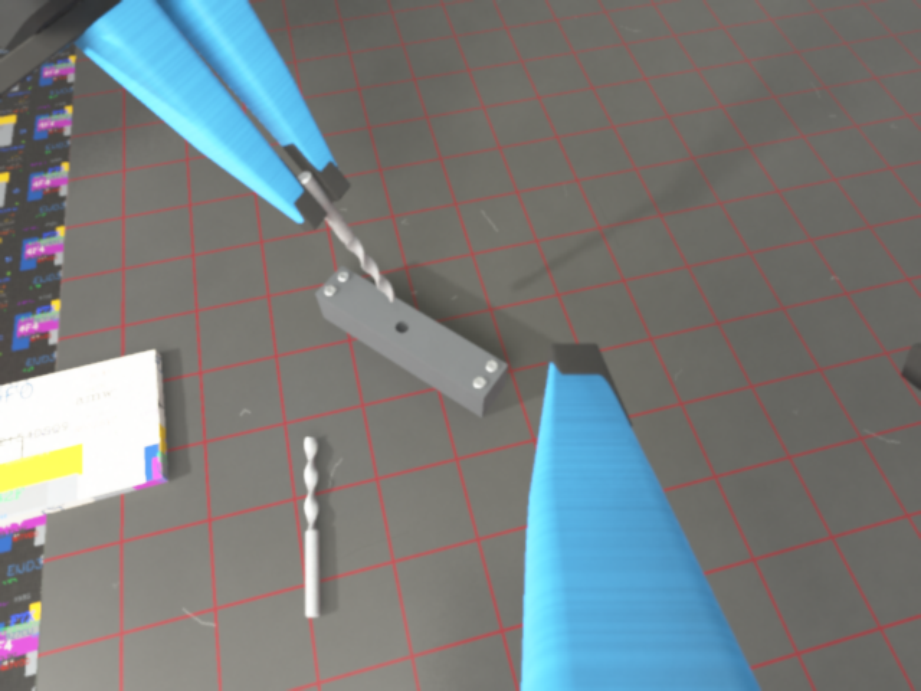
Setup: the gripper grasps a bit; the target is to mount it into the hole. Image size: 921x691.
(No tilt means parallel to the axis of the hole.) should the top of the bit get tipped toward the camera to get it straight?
yes

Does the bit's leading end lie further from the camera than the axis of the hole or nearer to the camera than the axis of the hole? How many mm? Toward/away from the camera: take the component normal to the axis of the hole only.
Further, 8.0 mm

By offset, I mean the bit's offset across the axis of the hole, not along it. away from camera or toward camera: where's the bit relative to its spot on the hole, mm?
away from camera, 8.0 mm

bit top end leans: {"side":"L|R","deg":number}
{"side":"L","deg":19}

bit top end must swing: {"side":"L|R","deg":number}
{"side":"R","deg":19}

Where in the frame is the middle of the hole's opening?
[402, 327]

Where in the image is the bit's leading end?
[392, 297]

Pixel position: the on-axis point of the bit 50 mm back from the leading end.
[338, 224]

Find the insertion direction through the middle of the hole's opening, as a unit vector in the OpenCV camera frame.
[0.00, 0.49, 0.87]

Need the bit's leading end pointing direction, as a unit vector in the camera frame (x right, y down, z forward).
[0.34, 0.51, 0.79]

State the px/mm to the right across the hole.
2.1

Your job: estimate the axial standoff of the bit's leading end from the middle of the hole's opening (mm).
13.9 mm

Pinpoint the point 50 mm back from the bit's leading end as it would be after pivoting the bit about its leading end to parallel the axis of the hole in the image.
[380, 225]

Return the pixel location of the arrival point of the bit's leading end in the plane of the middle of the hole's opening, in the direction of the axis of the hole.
[395, 313]

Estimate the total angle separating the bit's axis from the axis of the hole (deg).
20°
